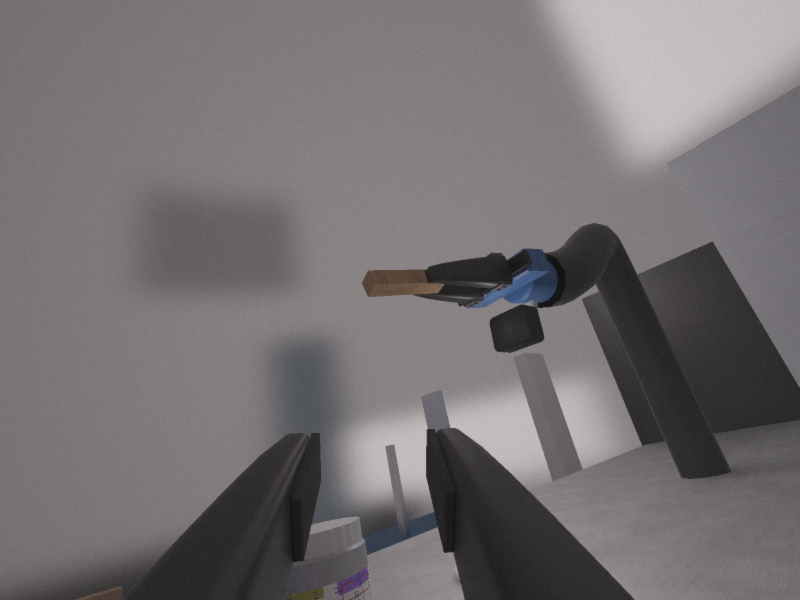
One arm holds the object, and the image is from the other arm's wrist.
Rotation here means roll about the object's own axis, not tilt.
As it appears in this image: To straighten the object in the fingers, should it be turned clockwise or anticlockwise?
clockwise

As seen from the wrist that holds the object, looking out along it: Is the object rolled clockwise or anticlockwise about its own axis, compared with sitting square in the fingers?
clockwise
